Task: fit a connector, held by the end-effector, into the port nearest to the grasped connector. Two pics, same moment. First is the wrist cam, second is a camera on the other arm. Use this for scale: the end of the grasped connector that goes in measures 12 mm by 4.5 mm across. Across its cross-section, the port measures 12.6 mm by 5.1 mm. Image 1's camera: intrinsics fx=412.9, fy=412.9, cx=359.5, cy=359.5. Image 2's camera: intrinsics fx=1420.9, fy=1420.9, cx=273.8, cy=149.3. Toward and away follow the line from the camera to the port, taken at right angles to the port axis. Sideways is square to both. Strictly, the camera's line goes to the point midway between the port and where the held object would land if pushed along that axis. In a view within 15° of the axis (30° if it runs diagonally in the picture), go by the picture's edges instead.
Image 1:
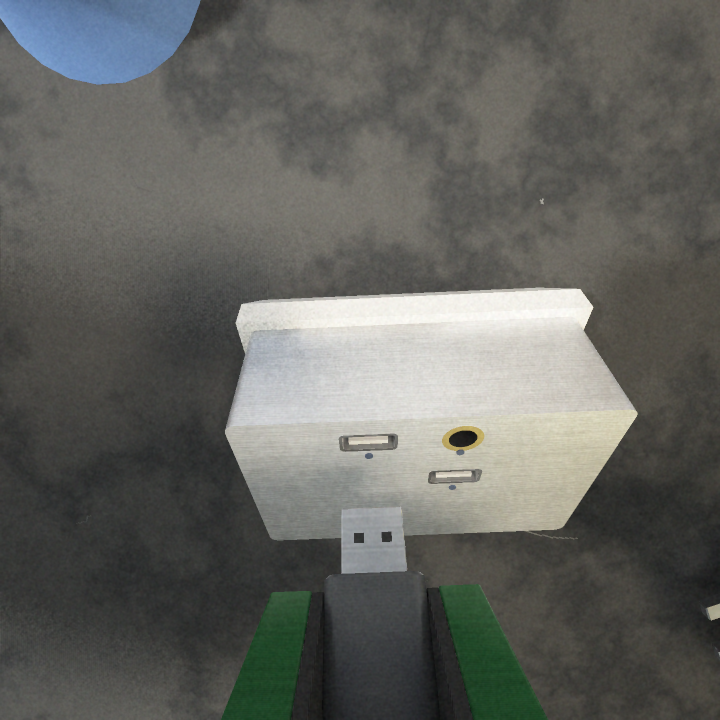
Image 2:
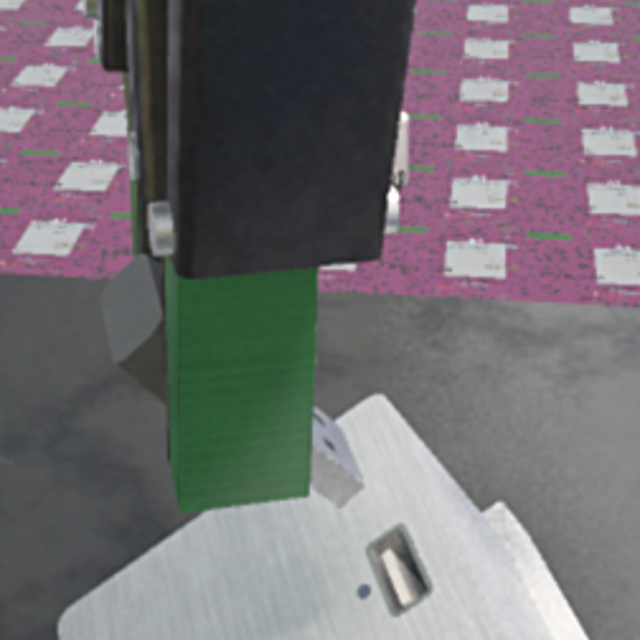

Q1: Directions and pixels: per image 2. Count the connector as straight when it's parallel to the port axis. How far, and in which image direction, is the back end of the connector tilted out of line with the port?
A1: 9° to the left
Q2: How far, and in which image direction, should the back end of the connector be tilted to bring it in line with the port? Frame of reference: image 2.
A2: 9° to the right
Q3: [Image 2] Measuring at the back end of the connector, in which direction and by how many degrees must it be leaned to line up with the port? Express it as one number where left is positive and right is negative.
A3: -9°
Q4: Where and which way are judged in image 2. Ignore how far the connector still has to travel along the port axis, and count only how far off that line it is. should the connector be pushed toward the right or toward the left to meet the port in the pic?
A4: toward the left
